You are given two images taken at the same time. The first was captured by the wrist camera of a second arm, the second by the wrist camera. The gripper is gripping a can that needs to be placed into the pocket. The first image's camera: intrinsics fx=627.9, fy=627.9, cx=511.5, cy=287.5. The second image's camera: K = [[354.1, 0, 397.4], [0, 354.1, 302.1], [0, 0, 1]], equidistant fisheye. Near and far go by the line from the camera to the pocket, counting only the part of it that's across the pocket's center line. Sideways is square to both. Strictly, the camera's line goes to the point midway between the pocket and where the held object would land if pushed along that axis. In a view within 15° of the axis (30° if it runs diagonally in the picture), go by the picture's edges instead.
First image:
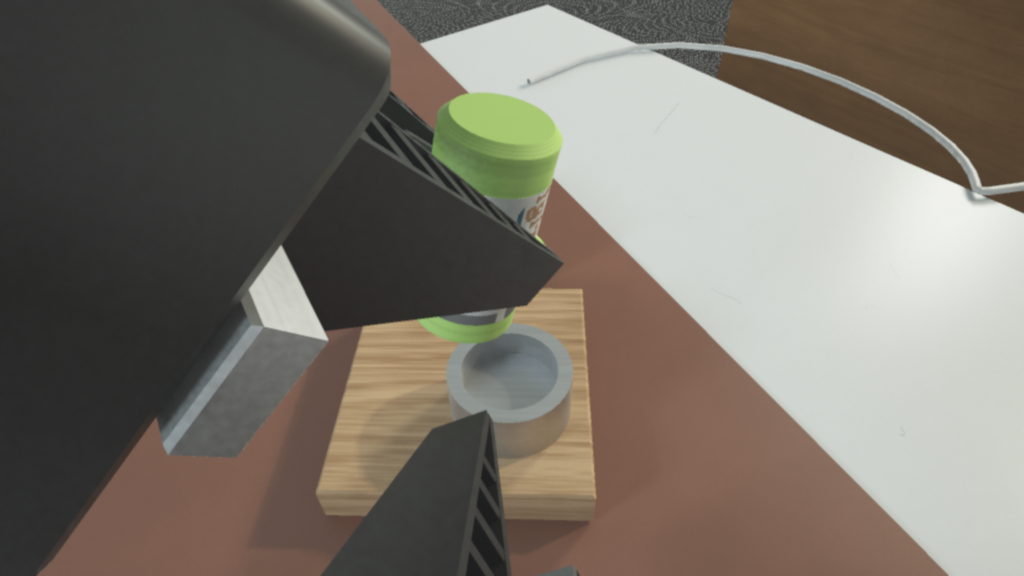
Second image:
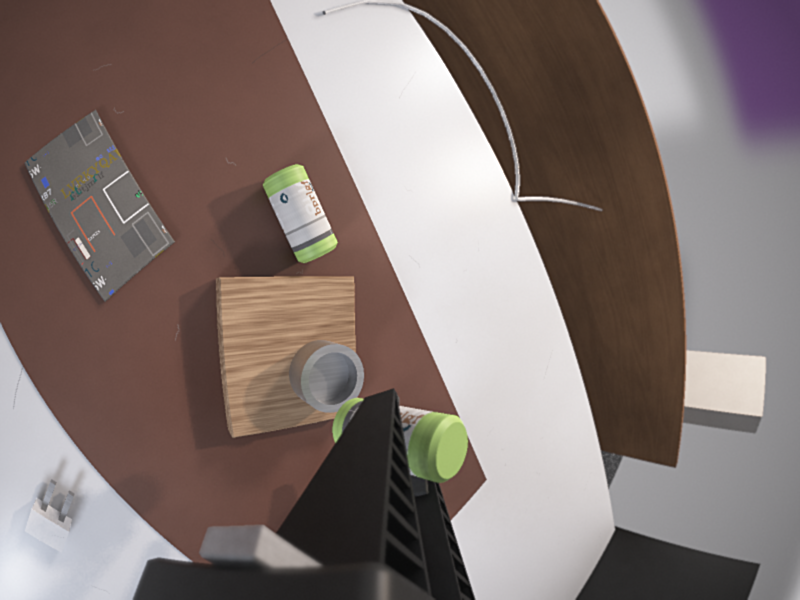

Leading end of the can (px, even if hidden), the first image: (461, 312)
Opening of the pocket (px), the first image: (509, 369)
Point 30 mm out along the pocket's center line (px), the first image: (506, 297)
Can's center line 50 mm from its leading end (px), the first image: (501, 125)
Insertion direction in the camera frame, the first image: [0.03, 0.72, 0.69]
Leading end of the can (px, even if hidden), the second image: (351, 424)
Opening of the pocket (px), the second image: (333, 379)
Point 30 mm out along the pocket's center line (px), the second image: (363, 392)
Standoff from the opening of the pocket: 36 mm
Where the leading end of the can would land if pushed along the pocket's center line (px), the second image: (317, 402)
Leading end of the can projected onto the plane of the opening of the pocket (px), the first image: (471, 401)
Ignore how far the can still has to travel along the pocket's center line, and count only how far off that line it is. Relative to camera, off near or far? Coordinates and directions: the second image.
Near
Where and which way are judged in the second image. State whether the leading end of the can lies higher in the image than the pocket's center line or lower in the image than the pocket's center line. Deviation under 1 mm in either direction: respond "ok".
Lower
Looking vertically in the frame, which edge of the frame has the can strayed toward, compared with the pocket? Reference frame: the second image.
The bottom edge
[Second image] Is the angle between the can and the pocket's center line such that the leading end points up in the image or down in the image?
Down
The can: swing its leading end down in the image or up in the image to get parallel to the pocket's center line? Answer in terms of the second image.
Up
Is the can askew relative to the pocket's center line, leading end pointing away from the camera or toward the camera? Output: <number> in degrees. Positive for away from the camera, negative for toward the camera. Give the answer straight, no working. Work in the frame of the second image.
-9
